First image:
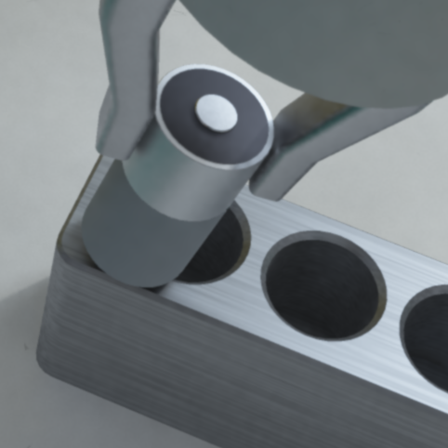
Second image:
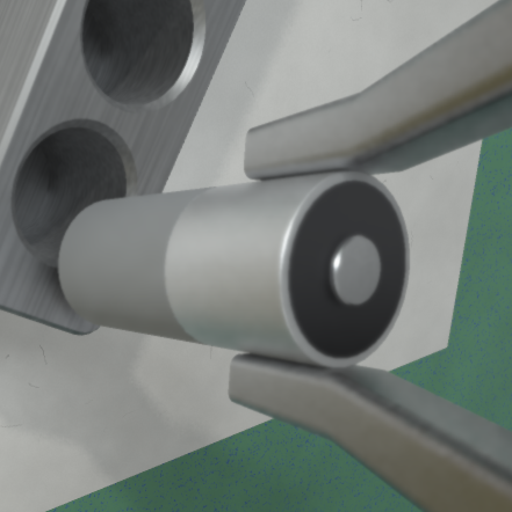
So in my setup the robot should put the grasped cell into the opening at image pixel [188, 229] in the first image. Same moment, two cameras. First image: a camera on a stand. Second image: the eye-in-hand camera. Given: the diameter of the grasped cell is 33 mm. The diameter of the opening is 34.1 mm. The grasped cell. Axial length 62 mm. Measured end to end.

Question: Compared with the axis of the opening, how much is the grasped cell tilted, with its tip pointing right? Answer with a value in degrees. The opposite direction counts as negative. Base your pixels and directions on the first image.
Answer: -11
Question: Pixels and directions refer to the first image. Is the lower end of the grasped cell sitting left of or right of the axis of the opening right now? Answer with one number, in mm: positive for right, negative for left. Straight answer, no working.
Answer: -14.2
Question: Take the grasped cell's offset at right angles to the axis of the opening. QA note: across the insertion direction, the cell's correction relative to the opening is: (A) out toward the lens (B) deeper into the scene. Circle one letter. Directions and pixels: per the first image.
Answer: B
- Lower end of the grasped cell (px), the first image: (135, 237)
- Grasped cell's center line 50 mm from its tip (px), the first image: (199, 139)
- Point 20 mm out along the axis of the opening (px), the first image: (200, 190)
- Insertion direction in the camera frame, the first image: [-0.14, 0.58, 0.80]
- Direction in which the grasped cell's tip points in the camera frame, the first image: [-0.32, 0.54, 0.78]
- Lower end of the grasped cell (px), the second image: (110, 263)
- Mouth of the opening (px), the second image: (77, 196)
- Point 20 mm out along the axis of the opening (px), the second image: (127, 205)
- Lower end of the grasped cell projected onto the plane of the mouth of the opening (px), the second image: (97, 258)
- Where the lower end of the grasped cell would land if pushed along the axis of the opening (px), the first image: (132, 248)
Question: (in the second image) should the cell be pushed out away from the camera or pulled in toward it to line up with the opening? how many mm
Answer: pulled in toward the camera, 12.0 mm
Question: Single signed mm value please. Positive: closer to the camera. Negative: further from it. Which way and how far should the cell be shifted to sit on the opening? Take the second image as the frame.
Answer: 12.0
